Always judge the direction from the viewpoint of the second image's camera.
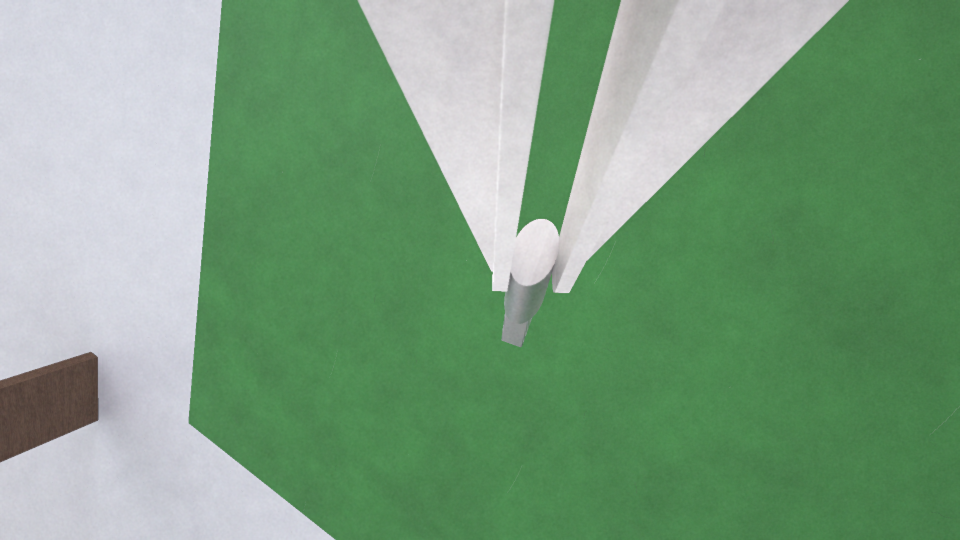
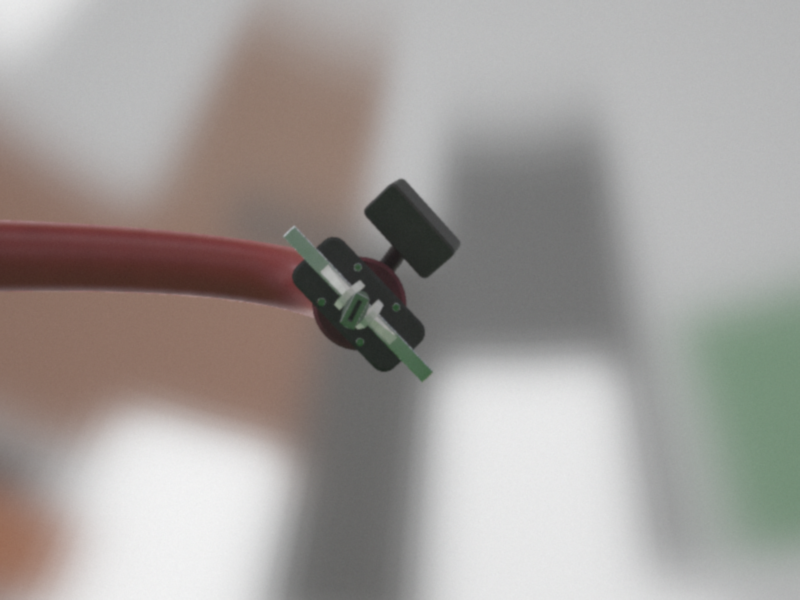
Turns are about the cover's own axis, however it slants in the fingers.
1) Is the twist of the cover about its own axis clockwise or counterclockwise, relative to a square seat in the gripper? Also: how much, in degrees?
Counterclockwise, 19 degrees
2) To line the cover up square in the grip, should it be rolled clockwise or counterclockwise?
Clockwise
